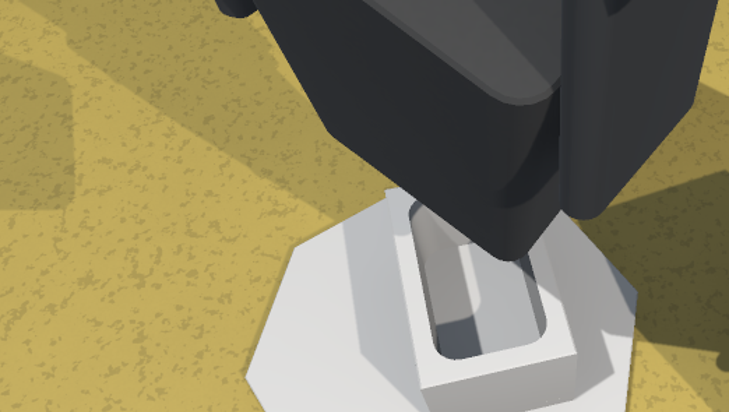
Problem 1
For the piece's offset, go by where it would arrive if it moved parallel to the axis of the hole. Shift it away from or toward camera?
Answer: Away
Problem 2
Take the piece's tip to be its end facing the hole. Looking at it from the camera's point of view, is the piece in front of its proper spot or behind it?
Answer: front
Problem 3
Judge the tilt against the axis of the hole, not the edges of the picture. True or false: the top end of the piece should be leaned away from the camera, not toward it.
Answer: True
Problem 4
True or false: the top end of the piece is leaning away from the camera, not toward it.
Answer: False
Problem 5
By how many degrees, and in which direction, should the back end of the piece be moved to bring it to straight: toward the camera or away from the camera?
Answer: 19.9°, away from the camera
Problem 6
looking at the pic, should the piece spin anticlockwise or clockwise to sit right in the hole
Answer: clockwise
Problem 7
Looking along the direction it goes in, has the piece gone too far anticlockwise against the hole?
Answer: Yes
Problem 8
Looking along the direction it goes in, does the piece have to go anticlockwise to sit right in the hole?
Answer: No
